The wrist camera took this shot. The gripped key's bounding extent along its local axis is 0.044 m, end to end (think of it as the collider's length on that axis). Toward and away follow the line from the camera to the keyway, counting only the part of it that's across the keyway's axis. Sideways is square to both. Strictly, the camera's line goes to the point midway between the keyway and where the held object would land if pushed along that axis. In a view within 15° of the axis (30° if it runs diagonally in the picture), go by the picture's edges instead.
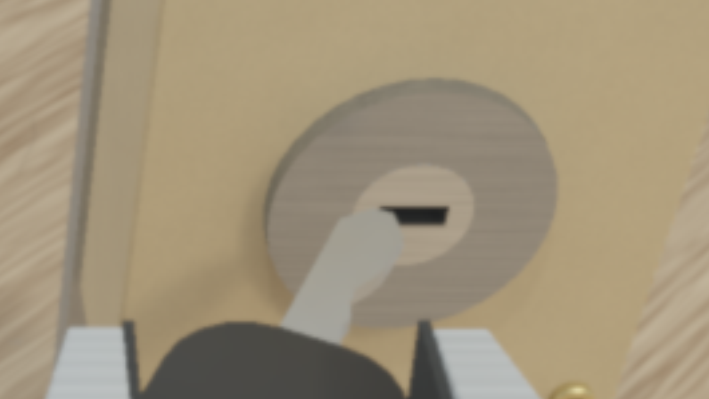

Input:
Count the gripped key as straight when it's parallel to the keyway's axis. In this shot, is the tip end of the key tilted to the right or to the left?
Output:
It's tilted to the right.
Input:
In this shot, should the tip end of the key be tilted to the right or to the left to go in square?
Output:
It should be tilted to the left.
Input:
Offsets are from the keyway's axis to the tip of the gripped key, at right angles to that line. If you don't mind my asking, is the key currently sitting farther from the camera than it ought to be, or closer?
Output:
closer
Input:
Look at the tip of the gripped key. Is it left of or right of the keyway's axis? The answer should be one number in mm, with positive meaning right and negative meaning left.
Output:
-3.0
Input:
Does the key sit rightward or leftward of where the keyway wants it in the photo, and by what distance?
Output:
Leftward, 3.0 mm
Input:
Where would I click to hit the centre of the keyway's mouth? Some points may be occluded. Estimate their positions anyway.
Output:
(412, 215)
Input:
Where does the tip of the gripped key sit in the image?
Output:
(381, 218)
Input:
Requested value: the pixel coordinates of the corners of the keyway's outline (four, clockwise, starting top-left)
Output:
(379, 205), (449, 205), (444, 226), (375, 225)
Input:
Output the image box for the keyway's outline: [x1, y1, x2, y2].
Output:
[375, 205, 449, 226]
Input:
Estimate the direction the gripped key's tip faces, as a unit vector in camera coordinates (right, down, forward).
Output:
[0.43, -0.65, 0.63]
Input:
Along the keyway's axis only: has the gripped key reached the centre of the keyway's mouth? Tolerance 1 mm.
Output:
No
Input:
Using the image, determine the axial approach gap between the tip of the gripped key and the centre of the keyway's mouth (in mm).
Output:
9.1
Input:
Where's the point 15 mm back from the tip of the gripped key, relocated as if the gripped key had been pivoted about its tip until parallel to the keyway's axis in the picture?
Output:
(414, 314)
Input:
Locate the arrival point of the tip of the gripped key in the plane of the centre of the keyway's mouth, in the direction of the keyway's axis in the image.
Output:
(363, 164)
